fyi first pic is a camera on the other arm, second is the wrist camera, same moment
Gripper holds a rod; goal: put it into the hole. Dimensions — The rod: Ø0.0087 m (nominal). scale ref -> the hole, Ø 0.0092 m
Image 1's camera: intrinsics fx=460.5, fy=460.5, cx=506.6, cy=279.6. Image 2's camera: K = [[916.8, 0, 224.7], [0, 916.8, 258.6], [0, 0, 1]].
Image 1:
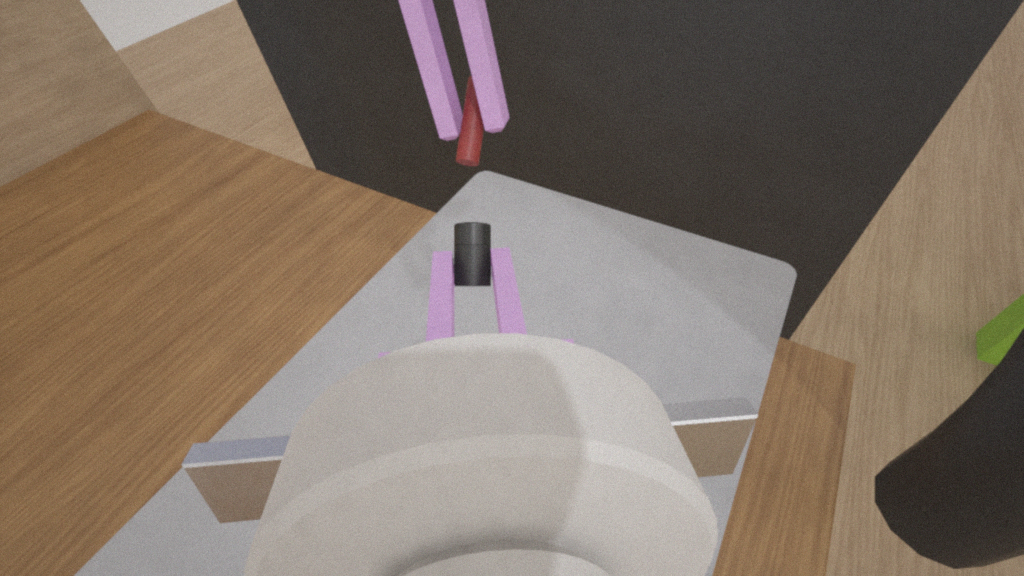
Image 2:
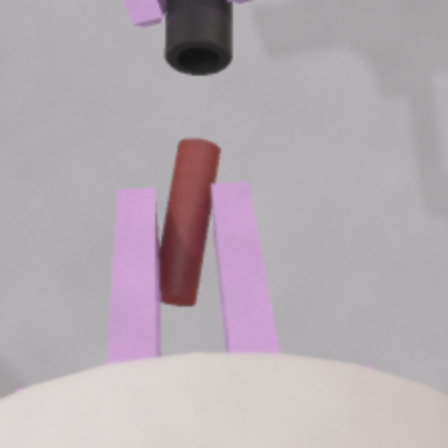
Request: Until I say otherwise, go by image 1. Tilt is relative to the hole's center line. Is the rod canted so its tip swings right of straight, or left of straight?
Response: Left

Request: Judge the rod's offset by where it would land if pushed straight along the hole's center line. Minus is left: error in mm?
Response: -2 mm

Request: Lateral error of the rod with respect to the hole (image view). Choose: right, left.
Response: Left

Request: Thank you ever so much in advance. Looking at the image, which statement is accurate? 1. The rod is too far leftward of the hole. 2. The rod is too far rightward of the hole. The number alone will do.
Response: 1

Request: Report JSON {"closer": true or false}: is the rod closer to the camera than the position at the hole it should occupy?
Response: {"closer": true}

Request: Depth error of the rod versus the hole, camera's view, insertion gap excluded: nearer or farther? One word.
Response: nearer

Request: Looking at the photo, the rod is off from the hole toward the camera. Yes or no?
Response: Yes
